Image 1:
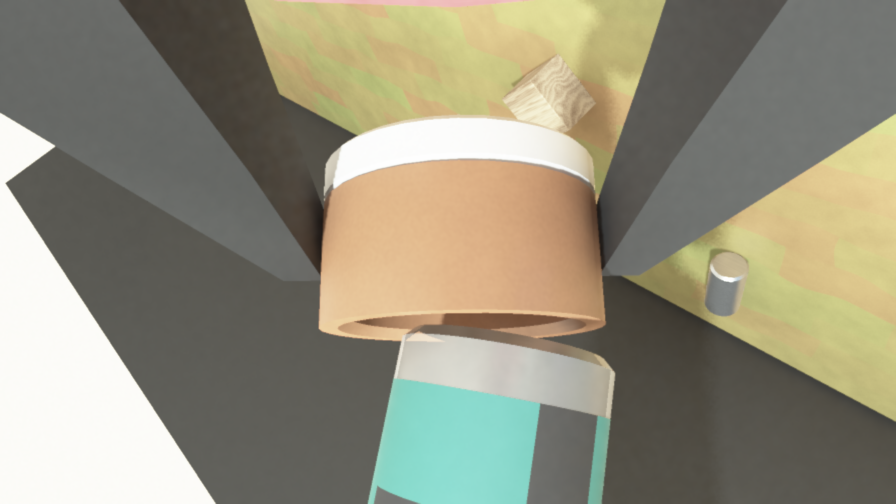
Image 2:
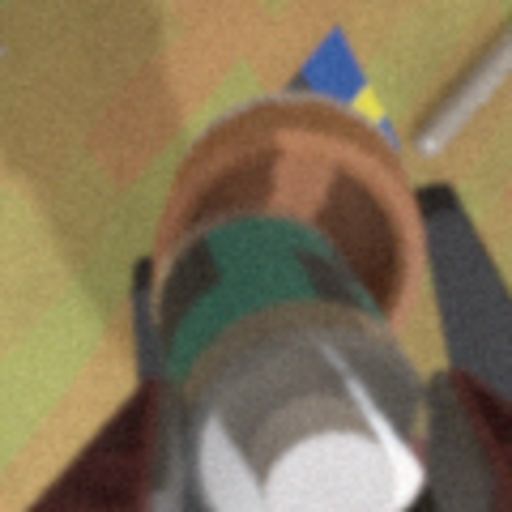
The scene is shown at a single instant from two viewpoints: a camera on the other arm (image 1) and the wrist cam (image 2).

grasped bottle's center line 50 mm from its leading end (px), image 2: x=297, y=411
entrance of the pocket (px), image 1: x=461, y=329
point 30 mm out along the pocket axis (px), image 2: x=284, y=330
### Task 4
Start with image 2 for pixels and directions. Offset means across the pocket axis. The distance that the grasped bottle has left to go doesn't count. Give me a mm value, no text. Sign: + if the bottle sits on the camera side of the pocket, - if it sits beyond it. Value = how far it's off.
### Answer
-5.6
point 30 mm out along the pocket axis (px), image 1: x=464, y=500
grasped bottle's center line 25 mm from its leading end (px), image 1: x=484, y=491
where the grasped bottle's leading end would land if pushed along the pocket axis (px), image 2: x=249, y=291
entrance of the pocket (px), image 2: x=287, y=266
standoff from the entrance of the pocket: 3.4 mm
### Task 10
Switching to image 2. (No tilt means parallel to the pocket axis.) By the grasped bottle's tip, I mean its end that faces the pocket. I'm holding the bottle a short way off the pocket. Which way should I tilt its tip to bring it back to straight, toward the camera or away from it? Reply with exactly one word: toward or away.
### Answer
toward
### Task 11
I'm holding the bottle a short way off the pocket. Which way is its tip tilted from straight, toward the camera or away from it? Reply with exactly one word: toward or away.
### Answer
away
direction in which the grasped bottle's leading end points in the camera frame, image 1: [0.18, -0.95, 0.25]
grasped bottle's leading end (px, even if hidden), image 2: x=249, y=297
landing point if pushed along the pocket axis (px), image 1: x=507, y=326
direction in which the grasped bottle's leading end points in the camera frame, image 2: [-0.09, -0.48, 0.87]
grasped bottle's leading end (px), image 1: x=507, y=345
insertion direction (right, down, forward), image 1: [-0.01, -0.97, 0.24]
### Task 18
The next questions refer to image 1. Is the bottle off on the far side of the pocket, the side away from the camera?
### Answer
No
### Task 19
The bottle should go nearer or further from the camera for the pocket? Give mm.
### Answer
Further, 2.7 mm.
